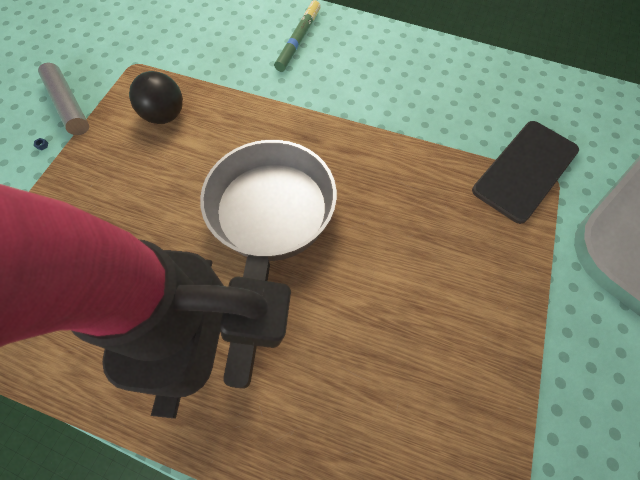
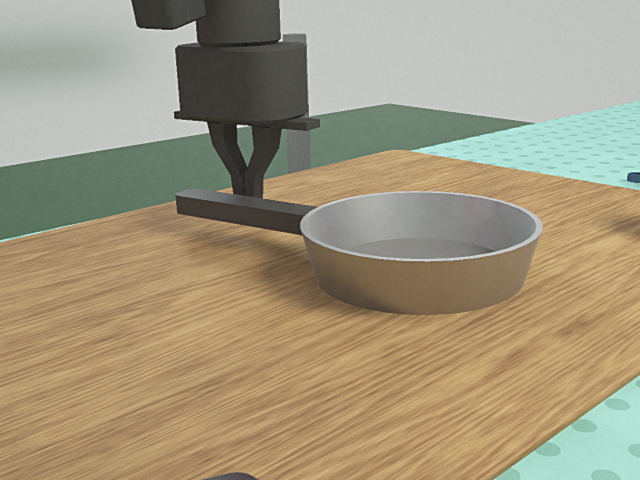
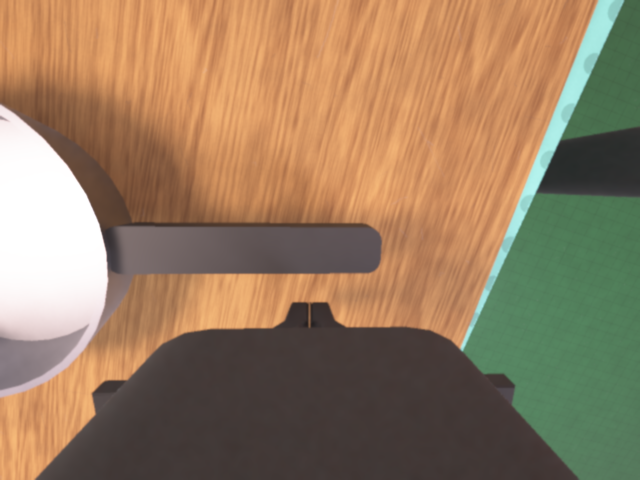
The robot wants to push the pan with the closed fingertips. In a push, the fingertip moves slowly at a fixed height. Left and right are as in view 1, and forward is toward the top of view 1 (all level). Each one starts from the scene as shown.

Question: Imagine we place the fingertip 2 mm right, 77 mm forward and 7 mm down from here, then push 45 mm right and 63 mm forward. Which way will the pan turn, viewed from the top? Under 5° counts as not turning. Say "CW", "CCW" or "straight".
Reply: straight

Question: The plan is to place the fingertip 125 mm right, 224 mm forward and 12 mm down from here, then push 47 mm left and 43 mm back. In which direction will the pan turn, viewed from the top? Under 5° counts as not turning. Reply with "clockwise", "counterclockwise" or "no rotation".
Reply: no rotation
